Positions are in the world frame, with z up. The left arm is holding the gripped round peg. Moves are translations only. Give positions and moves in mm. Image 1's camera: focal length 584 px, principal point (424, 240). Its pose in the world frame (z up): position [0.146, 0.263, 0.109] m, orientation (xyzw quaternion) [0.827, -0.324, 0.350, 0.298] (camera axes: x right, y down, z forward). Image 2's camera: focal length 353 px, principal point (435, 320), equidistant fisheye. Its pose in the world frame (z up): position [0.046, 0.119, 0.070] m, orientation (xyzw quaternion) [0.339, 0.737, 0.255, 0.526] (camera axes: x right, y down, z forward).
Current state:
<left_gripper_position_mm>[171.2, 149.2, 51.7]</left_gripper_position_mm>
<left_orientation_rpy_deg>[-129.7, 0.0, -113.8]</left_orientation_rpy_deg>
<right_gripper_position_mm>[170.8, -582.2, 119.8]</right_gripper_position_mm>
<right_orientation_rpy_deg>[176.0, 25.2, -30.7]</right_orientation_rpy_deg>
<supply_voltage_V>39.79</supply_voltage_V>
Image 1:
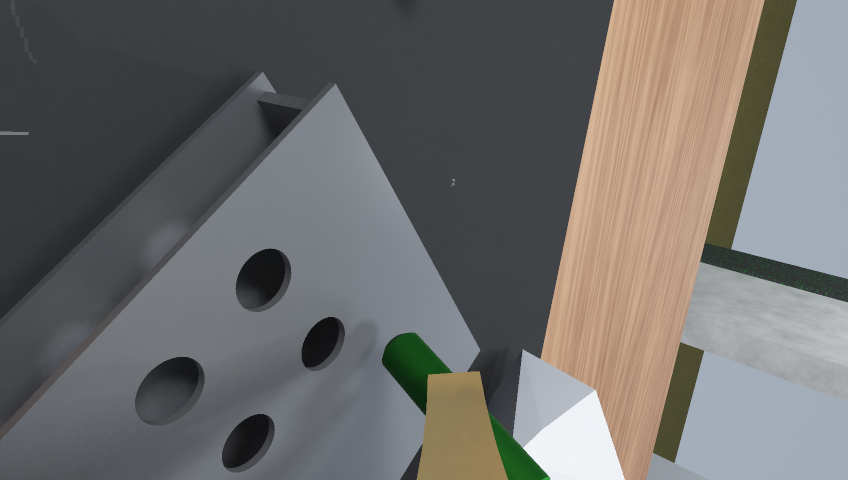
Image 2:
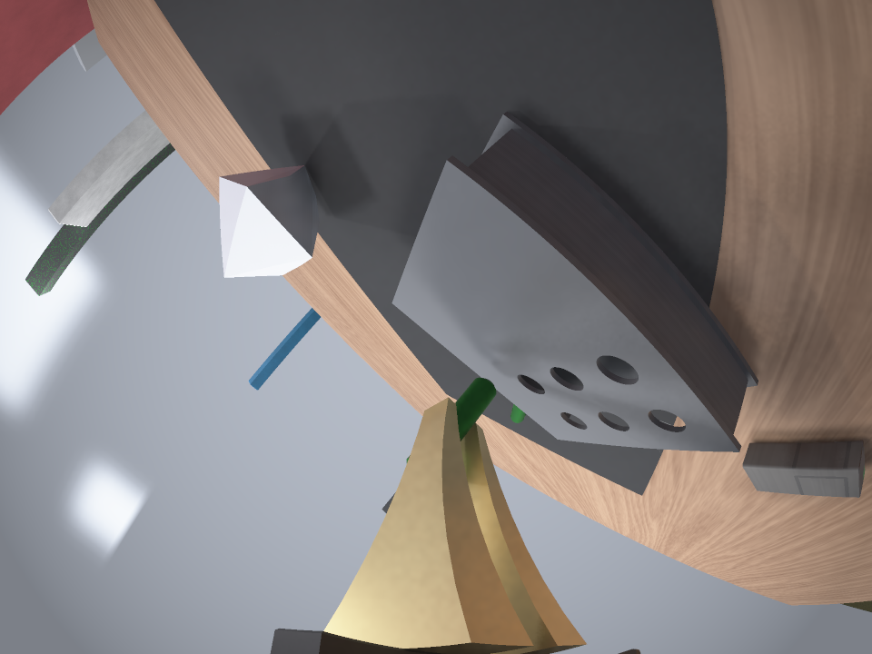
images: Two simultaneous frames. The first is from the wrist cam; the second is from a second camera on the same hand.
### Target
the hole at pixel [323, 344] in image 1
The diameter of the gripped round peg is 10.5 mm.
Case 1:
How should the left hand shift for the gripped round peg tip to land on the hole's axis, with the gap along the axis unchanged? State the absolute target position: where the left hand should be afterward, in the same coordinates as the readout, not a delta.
[161.0, 160.7, 51.7]
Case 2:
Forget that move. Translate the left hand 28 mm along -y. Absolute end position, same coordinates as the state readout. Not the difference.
[171.2, 121.2, 51.7]
